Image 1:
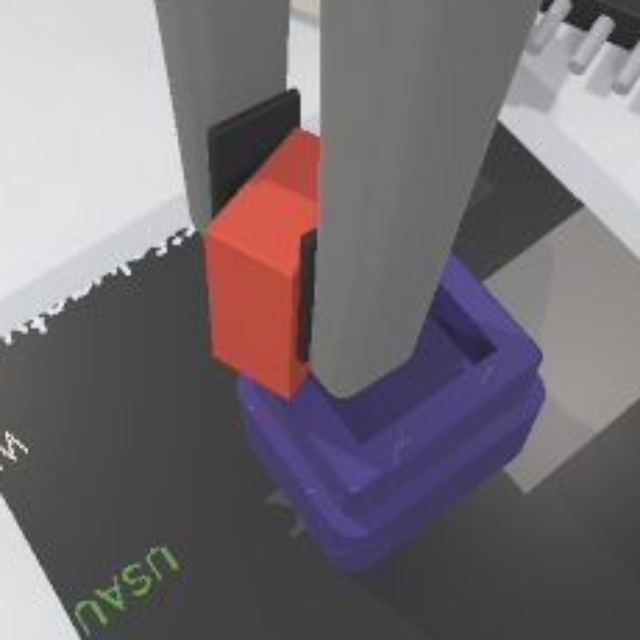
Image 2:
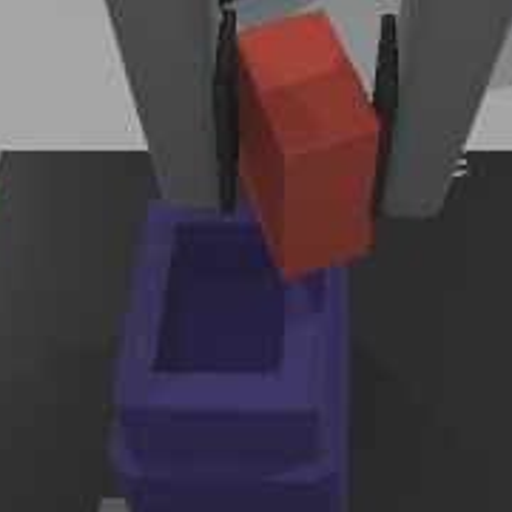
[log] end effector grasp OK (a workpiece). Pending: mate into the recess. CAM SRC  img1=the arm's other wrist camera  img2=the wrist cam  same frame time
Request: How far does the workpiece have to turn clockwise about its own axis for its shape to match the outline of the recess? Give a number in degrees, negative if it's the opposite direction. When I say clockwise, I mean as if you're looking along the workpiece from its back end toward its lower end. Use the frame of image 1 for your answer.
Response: +23
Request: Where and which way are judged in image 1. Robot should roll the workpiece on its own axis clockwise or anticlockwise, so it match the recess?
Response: clockwise
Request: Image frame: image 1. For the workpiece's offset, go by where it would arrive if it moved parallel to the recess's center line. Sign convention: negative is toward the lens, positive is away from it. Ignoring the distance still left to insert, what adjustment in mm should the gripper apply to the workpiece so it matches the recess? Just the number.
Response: -1.0
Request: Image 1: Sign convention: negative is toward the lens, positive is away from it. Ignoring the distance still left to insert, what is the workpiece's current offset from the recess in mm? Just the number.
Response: 1.0
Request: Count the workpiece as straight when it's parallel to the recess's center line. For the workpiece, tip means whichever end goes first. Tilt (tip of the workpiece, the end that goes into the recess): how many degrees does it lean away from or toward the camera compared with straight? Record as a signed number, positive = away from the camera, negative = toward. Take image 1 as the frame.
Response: -7°
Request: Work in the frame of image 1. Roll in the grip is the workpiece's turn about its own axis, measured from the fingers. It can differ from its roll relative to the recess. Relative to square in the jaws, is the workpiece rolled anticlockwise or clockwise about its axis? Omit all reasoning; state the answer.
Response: Anticlockwise
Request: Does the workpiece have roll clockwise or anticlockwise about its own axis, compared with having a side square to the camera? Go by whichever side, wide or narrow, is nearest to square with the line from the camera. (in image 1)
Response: Clockwise
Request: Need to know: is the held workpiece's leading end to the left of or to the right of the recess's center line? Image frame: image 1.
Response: Left
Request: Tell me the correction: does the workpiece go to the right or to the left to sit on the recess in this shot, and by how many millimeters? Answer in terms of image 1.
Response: To the right, 11.4 millimeters
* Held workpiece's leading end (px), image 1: [290, 326]
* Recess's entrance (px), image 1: [394, 351]
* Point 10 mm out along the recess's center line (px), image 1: [398, 312]
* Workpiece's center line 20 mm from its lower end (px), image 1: [294, 213]
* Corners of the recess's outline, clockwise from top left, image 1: [290, 353], [424, 264], [498, 349], [360, 445]
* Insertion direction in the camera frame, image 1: [0.05, 0.53, 0.85]
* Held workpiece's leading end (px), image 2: [299, 209]
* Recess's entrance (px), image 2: [225, 293]
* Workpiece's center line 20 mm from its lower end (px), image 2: [304, 94]
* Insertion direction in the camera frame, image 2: [0.06, 0.72, 0.69]
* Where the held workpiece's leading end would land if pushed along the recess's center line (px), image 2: [301, 230]
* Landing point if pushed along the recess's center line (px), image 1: [291, 340]
